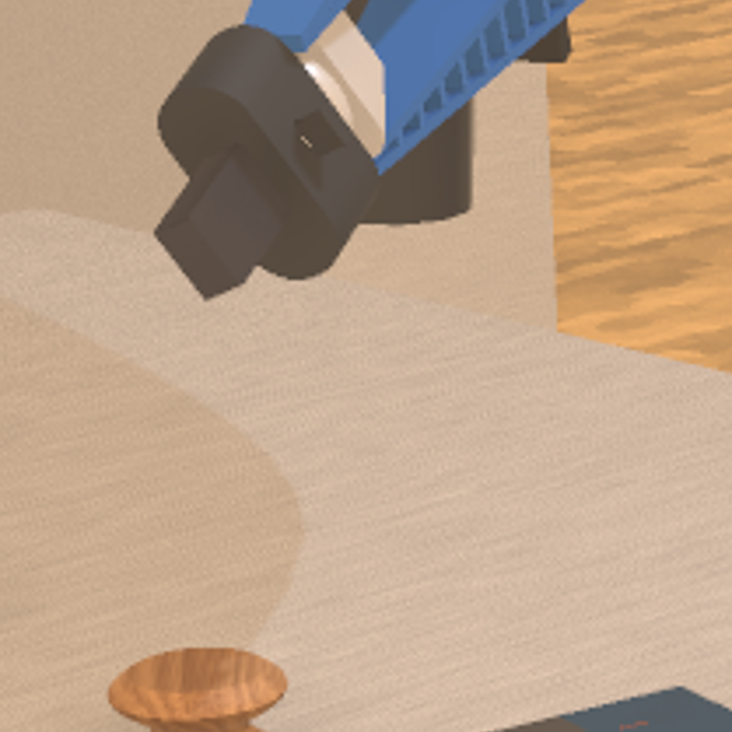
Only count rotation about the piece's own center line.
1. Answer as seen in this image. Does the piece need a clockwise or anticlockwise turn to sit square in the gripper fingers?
Clockwise

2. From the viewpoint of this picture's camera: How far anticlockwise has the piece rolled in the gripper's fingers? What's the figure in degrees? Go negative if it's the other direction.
+27

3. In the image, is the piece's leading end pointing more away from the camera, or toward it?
Toward

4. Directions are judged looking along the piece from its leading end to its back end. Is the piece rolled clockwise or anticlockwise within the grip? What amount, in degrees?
Anticlockwise, 27°
